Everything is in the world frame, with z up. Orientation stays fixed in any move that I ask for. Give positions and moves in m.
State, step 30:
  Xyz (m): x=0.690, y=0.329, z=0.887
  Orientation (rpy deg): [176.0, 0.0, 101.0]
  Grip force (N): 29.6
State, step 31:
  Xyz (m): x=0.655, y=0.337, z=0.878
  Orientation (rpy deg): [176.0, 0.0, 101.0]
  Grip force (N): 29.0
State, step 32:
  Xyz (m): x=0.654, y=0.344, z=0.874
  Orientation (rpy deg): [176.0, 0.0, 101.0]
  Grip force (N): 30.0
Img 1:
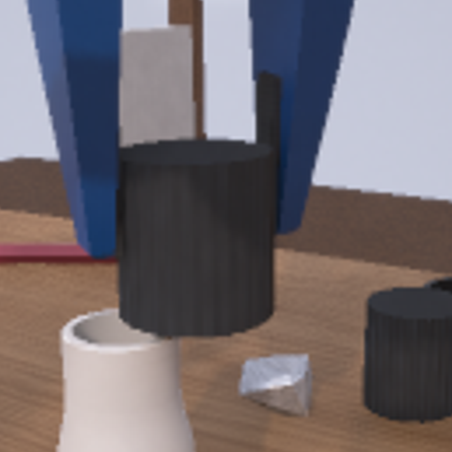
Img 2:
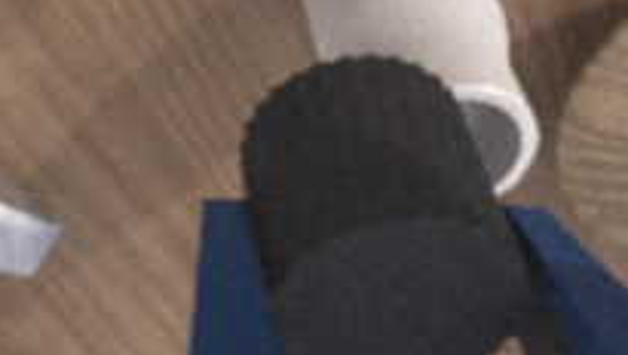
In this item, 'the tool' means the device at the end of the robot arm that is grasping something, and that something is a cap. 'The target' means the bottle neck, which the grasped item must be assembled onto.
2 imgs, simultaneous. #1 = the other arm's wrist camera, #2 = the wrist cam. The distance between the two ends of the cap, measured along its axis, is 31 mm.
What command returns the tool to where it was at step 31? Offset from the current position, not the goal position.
x=0.001, y=-0.007, z=0.004
